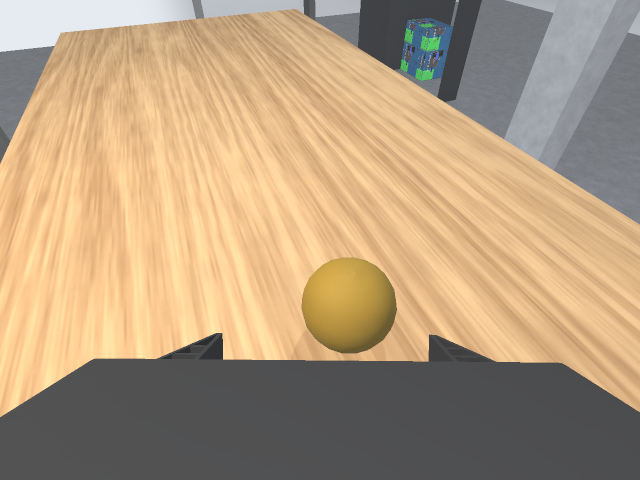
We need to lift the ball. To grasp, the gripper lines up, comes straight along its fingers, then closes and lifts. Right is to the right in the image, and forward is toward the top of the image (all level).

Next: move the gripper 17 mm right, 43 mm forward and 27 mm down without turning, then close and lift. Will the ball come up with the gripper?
Yes

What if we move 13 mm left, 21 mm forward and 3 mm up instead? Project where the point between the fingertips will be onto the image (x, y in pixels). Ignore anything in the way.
[296, 307]

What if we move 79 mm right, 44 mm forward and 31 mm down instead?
[464, 306]

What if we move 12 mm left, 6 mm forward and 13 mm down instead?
[297, 355]

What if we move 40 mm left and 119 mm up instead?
[100, 28]
